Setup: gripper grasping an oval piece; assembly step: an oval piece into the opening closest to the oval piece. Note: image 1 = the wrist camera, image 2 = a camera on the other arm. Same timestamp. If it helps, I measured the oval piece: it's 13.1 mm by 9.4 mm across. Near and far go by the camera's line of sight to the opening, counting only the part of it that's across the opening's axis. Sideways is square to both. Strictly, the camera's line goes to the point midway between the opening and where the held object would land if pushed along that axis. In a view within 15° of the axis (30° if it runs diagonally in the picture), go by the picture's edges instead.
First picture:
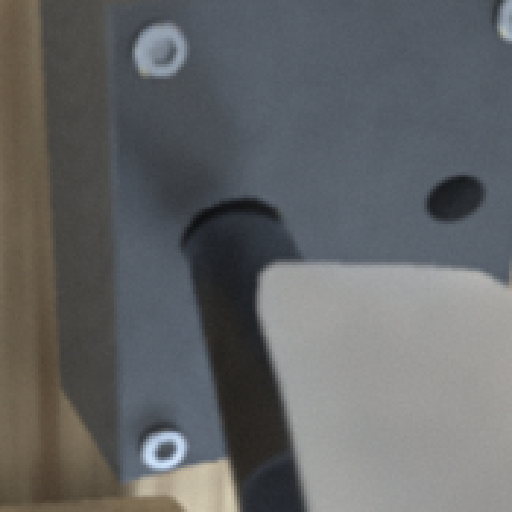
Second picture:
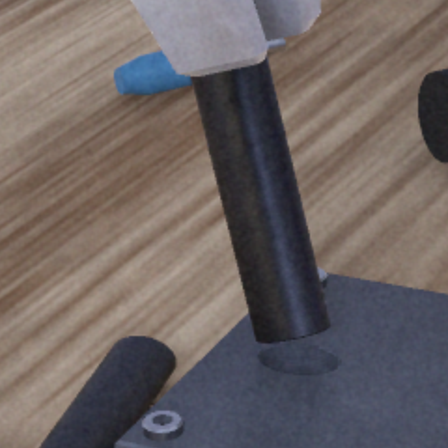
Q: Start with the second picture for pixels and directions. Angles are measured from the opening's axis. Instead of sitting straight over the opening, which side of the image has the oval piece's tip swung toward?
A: Right
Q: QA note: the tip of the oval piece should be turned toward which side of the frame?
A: Left
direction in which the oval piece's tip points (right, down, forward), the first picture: [0.03, -0.40, 0.92]
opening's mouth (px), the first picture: (233, 235)
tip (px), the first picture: (241, 251)
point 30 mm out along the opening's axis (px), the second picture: (296, 183)
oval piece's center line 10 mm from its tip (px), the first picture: (250, 275)
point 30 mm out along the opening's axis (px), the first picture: (353, 352)
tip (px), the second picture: (293, 334)
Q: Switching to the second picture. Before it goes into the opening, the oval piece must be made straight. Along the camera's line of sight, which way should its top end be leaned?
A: Toward the camera
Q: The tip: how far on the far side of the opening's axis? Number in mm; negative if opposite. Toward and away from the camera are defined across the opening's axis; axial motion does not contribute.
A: +0.4
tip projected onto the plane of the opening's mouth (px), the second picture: (293, 357)
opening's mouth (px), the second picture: (299, 358)
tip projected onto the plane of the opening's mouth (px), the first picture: (226, 236)
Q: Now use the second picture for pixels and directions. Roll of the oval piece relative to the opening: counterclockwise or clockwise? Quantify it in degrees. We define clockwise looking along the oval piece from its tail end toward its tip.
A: 2.8° clockwise
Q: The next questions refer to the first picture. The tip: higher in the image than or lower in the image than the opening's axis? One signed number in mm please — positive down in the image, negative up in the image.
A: +0.7
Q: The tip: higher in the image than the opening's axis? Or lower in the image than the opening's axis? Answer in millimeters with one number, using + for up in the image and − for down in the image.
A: -0.7
